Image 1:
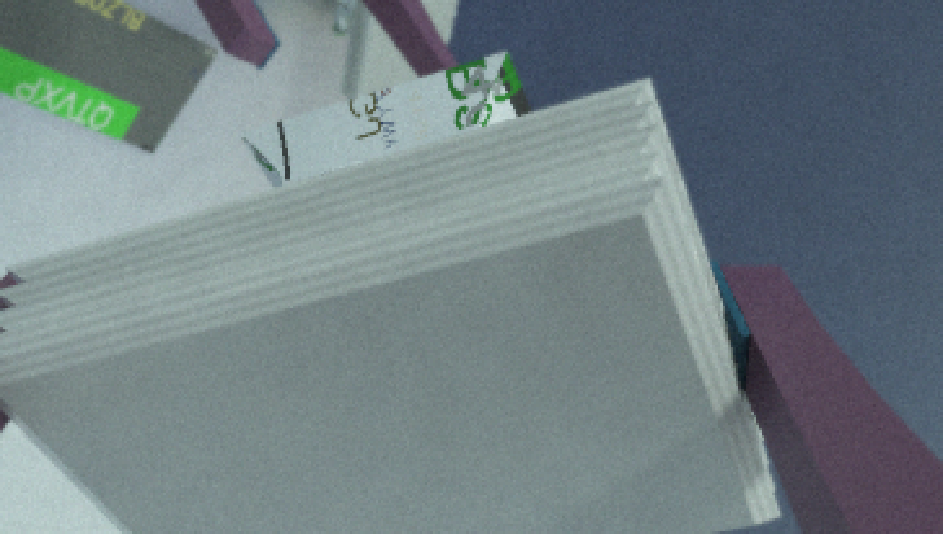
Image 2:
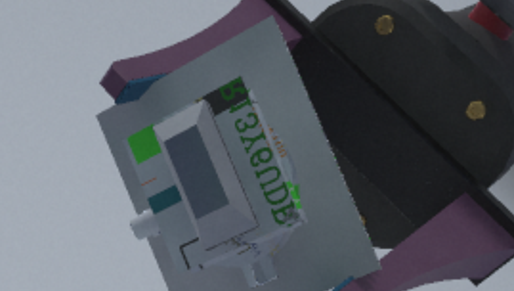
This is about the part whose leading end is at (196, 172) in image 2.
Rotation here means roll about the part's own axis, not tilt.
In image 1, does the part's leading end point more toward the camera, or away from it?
away

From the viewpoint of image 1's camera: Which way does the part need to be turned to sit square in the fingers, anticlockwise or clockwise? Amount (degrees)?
clockwise, 20°

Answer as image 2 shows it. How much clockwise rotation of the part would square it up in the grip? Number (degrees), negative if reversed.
-20
